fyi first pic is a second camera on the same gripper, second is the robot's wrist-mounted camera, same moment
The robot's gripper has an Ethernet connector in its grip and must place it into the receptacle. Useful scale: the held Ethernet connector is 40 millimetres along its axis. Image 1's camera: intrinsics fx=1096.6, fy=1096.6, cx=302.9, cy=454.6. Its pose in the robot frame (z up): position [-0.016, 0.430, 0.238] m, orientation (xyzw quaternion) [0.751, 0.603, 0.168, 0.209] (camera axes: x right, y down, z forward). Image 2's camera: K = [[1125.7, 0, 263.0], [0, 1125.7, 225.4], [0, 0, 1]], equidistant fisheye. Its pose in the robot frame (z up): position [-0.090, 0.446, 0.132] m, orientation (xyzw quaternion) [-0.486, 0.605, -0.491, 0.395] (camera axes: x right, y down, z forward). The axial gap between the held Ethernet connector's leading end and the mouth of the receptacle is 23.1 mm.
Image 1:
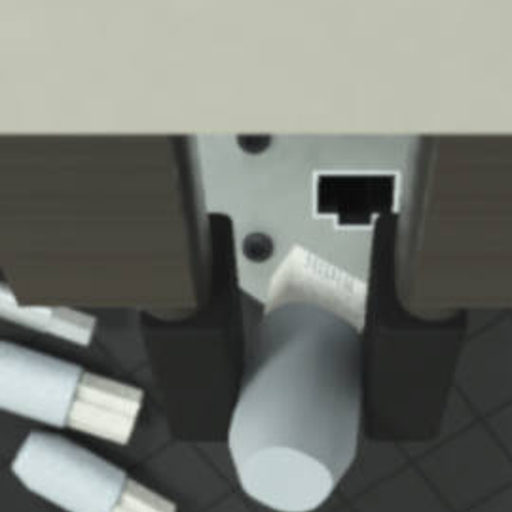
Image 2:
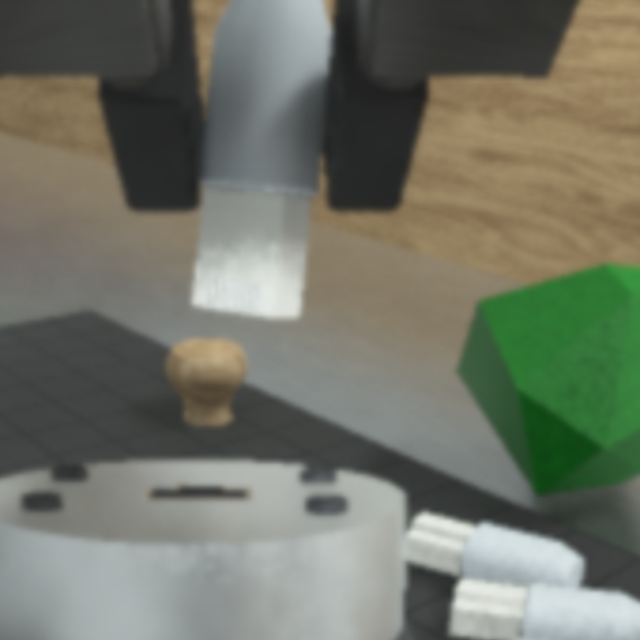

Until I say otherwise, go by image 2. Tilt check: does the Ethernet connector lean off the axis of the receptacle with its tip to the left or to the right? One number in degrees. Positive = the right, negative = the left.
-6
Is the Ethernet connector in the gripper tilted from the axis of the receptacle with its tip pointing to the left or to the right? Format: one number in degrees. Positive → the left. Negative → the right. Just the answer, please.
6
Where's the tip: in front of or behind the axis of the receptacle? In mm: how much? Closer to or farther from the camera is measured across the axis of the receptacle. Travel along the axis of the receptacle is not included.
in front, 1.0 mm
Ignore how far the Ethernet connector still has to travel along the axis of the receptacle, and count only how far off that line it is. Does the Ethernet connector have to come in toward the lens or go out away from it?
out
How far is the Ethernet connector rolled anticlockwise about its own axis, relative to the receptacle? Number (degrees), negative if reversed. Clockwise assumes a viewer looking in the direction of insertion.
-31
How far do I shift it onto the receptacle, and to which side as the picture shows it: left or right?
5.9 mm to the left
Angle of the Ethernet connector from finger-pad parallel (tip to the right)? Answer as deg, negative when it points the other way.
-6
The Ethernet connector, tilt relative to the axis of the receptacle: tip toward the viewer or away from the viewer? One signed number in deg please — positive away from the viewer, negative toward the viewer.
3
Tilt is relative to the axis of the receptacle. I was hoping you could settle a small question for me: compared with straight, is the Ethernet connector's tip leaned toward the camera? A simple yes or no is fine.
No
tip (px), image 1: (319, 280)
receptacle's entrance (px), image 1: (355, 194)
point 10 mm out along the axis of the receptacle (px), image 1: (358, 231)
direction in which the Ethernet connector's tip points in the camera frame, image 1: [0.10, -0.68, 0.72]
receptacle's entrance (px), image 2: (198, 494)
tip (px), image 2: (245, 312)
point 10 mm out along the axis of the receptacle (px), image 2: (198, 416)
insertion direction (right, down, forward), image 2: [0.00, 1.00, -0.05]
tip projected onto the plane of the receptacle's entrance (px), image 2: (245, 495)
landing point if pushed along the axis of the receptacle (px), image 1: (317, 190)
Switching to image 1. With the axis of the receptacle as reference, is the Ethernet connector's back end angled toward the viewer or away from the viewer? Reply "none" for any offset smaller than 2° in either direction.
toward
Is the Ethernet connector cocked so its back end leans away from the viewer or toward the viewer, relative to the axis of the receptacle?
toward
